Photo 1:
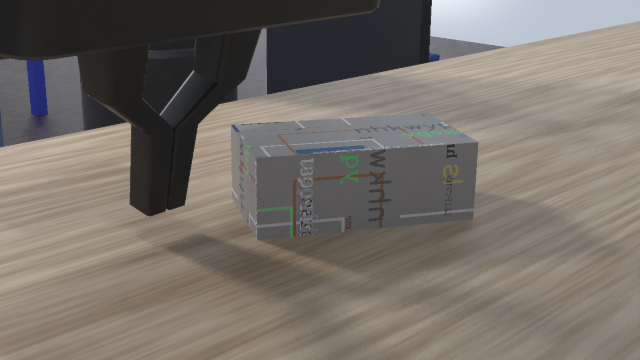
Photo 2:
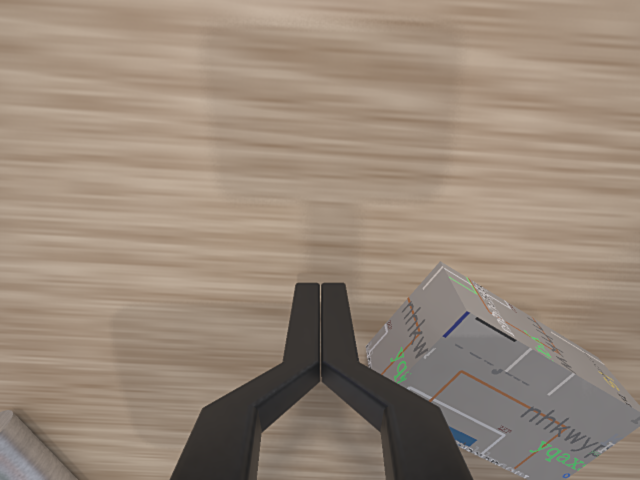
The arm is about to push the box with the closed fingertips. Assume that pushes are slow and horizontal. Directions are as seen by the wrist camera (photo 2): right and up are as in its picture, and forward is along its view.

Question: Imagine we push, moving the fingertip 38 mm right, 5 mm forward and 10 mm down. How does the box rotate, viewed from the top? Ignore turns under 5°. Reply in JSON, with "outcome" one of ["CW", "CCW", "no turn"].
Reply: {"outcome": "CW"}
